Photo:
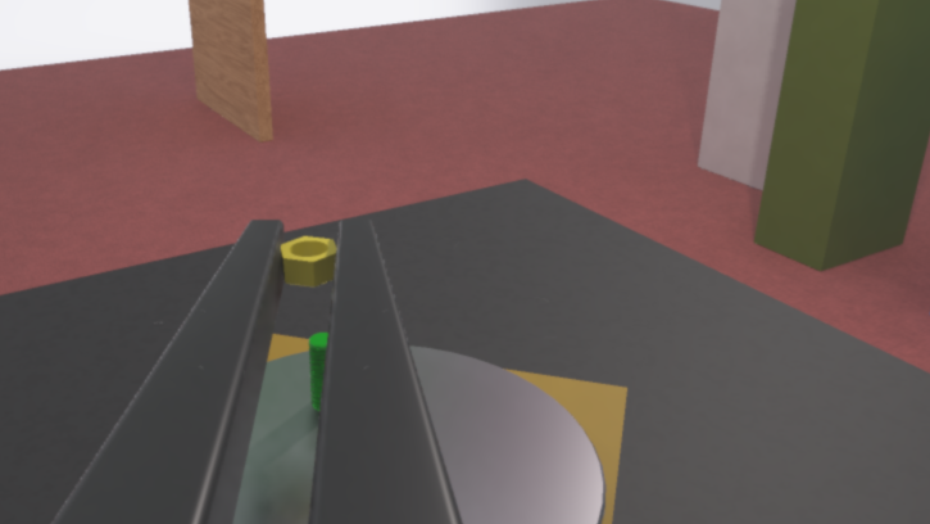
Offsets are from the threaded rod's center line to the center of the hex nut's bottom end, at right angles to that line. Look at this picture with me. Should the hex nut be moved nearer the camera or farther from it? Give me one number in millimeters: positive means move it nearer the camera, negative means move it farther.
+2 mm
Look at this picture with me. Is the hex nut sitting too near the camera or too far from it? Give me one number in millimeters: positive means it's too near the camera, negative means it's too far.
-2 mm
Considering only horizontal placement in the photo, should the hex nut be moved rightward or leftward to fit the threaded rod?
It should be moved rightward.
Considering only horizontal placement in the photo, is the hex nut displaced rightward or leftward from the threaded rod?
It's displaced leftward.
